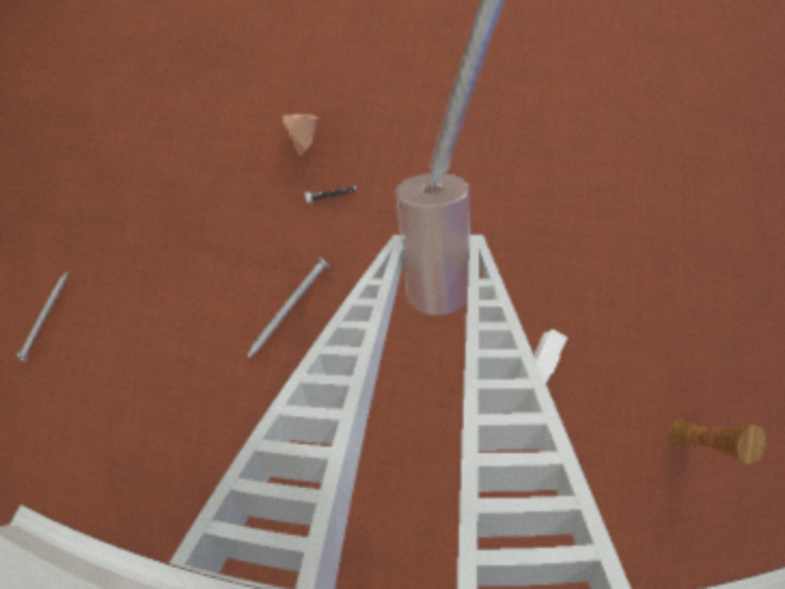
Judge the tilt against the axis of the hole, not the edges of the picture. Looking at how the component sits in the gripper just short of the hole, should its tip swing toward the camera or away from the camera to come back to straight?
Its tip should swing 8.9° toward the camera.
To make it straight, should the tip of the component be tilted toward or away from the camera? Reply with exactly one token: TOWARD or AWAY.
TOWARD
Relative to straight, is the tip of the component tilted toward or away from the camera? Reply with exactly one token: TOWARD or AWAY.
AWAY
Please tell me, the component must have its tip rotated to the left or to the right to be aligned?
To the right.
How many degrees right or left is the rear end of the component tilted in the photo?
16.4° right.
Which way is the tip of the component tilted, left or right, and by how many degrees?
Left, 16.4 degrees
